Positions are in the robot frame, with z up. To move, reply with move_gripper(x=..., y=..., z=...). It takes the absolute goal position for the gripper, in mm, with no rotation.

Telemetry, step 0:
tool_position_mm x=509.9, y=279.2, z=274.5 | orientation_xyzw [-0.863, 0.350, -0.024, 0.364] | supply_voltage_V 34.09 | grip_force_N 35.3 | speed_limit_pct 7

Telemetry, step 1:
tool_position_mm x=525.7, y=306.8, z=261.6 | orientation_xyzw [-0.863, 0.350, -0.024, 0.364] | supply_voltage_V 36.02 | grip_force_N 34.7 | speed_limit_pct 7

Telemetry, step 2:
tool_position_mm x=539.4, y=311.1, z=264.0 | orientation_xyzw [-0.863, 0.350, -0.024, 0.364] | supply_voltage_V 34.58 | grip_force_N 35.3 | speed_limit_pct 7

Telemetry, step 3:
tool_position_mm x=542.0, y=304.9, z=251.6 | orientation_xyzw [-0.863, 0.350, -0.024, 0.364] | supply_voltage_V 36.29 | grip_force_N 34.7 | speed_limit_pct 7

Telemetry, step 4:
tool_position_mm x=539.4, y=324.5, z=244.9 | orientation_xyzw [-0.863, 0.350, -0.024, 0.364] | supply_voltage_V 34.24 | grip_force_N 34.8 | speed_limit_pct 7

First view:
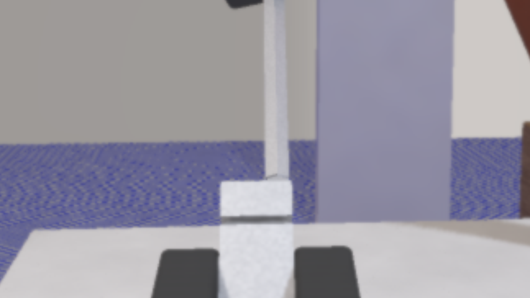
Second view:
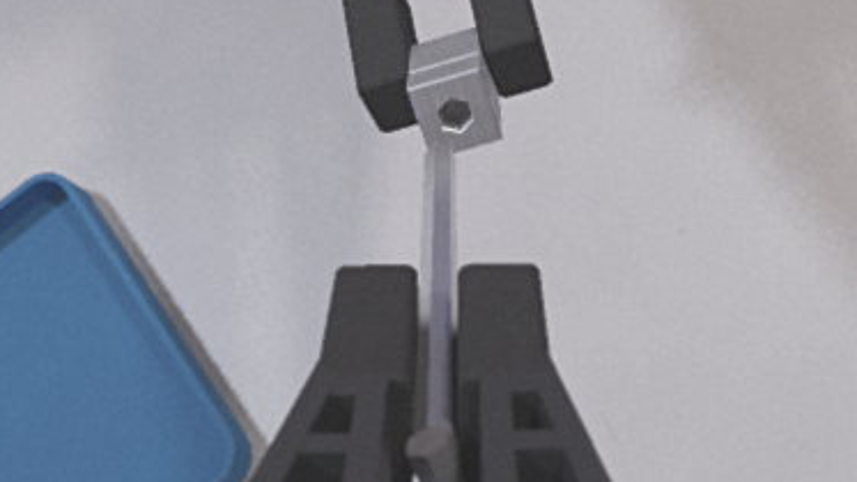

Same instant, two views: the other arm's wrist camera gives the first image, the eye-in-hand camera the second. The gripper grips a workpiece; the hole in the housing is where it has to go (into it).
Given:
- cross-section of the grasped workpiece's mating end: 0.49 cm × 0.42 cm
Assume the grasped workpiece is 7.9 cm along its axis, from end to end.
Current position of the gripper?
x=539.4, y=324.5, z=244.9
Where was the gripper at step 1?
x=525.7, y=306.8, z=261.6
